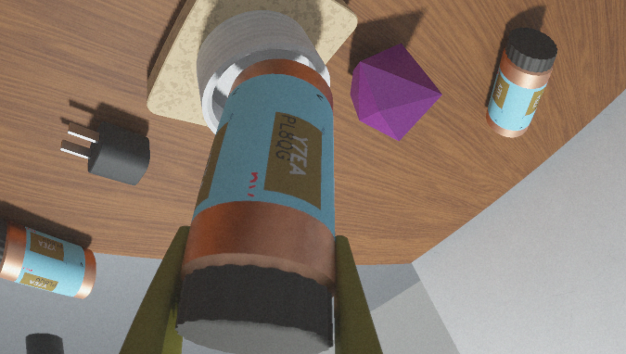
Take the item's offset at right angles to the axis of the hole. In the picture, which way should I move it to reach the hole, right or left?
left
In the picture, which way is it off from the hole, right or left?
right
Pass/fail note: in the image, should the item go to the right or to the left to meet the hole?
To the left
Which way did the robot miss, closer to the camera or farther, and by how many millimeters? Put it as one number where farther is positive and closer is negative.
-4.6 mm
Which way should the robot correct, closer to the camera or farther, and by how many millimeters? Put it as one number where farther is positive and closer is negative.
+4.6 mm
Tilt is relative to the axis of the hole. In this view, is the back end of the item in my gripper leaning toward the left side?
Yes
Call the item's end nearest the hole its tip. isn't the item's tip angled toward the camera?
no
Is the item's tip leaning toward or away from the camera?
It's leaning away from the camera.
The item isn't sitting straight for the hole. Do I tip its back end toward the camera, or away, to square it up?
Away
